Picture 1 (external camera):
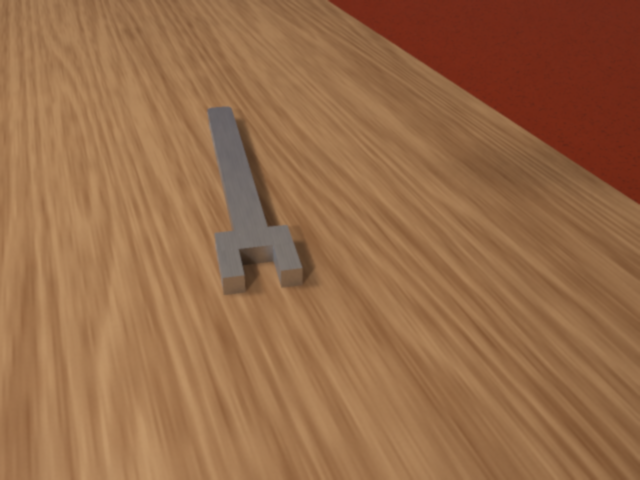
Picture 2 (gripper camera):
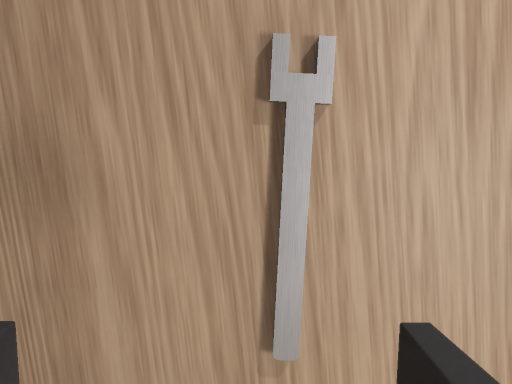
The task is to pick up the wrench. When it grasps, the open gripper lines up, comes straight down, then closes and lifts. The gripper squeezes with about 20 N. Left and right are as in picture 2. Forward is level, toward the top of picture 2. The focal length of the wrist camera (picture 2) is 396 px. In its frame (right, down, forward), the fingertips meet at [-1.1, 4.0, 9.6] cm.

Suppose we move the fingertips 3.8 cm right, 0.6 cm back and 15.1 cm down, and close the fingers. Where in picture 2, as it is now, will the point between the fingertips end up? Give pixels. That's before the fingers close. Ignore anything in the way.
[296, 236]

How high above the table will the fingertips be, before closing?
1.8 cm

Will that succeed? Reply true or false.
false
